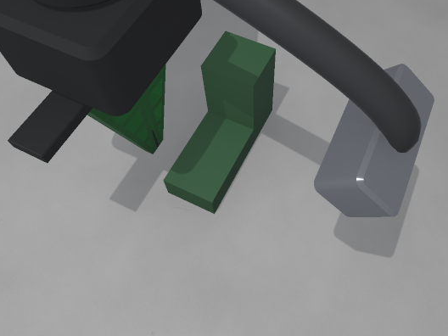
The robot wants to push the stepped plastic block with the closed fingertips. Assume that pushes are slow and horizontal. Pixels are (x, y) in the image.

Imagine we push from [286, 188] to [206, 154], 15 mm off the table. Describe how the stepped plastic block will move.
It slides, and turns clockwise by about 25° (seen from above).
